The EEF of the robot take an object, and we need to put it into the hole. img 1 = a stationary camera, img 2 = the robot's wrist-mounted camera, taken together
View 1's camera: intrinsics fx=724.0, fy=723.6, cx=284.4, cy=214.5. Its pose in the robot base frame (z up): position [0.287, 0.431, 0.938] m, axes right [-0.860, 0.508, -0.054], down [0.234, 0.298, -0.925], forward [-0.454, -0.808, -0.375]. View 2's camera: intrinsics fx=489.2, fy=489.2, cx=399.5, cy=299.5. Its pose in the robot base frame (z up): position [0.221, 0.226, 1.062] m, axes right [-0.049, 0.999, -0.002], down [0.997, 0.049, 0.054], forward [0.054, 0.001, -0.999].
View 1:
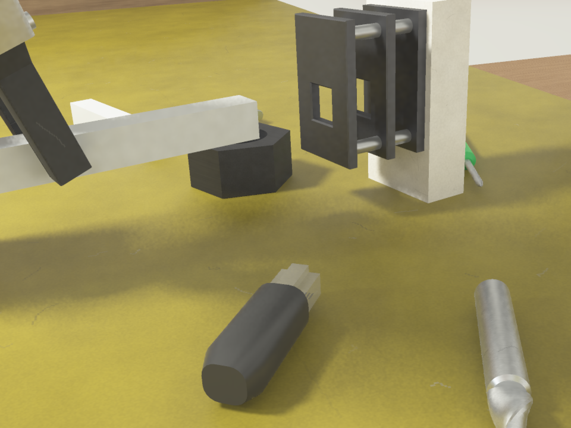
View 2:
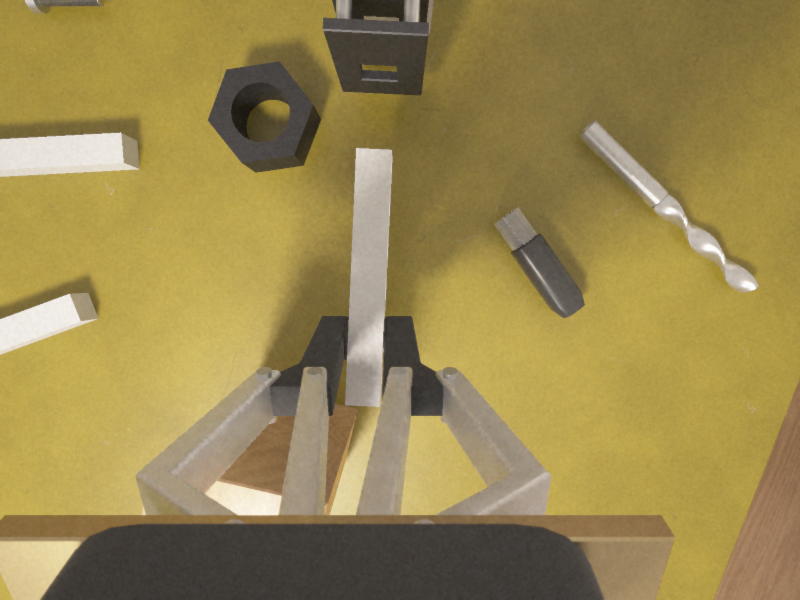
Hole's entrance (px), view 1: x=320, y=104
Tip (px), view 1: x=249, y=116
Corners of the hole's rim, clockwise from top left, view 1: x=310, y=83, x=330, y=89, x=331, y=126, x=311, y=119
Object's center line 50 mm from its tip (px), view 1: x=108, y=144
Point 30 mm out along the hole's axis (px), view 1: x=247, y=119
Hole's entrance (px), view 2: x=378, y=73
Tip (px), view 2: x=374, y=153
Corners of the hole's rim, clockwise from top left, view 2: x=359, y=65, x=396, y=67, x=396, y=81, x=362, y=79
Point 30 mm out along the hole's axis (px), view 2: x=375, y=155
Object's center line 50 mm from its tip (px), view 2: x=368, y=287
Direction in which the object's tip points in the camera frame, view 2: [0.05, -1.00, -0.05]
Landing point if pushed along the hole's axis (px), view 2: x=378, y=72
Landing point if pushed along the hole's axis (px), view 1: x=320, y=102

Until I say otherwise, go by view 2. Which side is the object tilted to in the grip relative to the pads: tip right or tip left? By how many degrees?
Right, 3 degrees

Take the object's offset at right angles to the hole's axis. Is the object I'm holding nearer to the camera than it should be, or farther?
It's nearer than it should be.

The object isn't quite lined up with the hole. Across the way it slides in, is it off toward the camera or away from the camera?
toward
